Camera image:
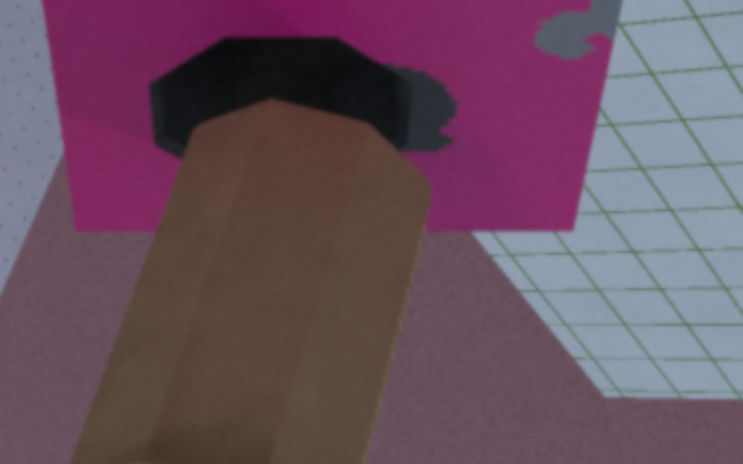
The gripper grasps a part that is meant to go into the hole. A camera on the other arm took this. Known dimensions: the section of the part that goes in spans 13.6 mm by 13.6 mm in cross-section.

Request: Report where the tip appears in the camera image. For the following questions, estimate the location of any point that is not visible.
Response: (312, 178)
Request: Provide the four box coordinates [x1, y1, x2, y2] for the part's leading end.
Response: [201, 102, 427, 248]
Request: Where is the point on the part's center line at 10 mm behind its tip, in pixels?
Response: (264, 330)
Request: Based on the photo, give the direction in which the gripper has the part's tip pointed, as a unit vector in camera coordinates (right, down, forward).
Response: [0.26, -0.71, 0.66]
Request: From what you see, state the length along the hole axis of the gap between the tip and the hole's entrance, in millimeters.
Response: 4 mm
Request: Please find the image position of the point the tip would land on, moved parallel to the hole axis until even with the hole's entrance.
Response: (311, 114)
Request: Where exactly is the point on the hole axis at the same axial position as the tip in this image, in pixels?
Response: (280, 179)
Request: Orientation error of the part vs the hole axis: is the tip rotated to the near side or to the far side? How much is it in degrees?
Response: Far side, 1°
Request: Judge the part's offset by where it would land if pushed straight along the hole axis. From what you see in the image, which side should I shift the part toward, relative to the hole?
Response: The left
